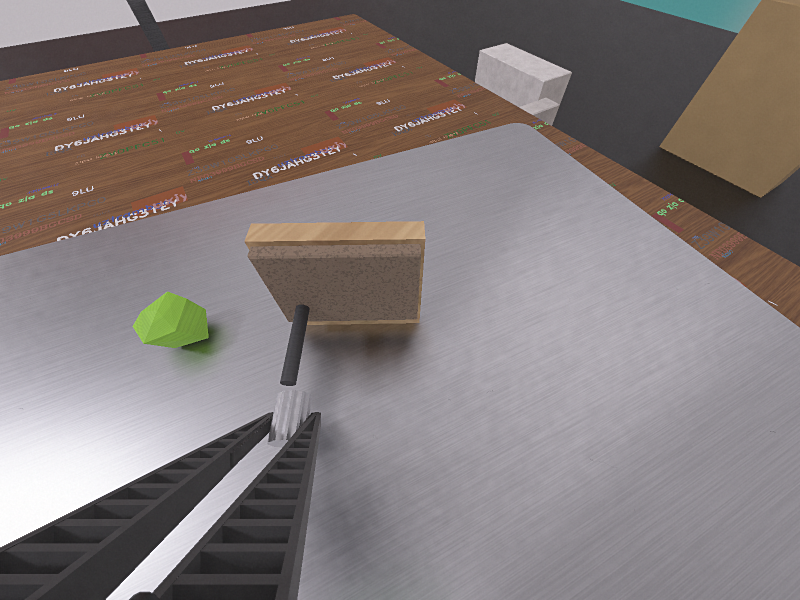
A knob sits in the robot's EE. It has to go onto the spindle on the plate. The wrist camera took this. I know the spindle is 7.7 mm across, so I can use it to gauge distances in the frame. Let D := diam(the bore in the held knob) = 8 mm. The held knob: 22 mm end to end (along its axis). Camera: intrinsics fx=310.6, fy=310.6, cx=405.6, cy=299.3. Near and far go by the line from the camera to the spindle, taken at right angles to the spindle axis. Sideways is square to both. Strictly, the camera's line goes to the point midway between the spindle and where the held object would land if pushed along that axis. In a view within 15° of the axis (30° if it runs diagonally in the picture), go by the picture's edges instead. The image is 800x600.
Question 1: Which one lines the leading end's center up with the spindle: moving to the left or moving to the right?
left

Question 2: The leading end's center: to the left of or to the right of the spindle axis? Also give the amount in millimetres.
right, 4.2 mm

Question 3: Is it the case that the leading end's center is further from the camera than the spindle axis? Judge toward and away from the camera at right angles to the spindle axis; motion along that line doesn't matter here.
yes
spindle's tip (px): (288, 383)
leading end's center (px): (294, 395)
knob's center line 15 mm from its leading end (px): (289, 427)
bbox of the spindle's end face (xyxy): [279, 380, 296, 386]
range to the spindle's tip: 16.8 cm
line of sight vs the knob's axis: 71 deg
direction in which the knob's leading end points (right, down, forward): [-0.04, -0.81, 0.59]
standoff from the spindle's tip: 4.7 mm
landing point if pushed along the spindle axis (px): (296, 386)
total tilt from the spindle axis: 2 deg
